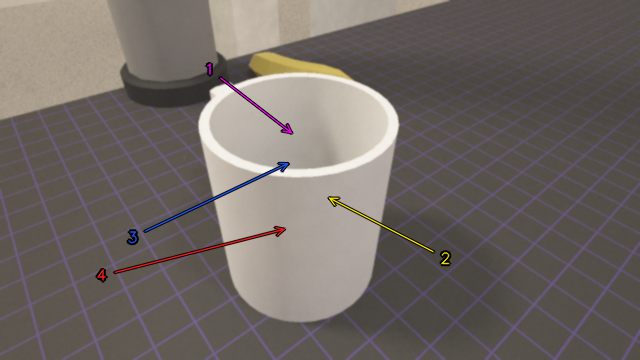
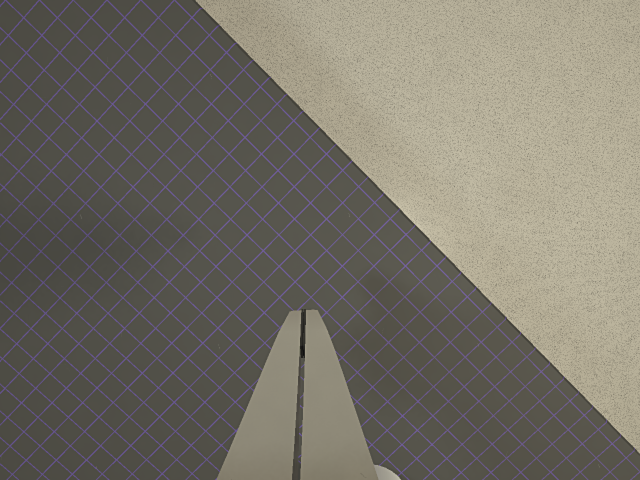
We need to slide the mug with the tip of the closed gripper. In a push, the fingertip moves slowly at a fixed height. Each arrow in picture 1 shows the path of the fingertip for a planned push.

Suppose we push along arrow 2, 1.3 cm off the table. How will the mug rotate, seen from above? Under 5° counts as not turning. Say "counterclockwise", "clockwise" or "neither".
counterclockwise

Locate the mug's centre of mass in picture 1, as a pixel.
(293, 199)
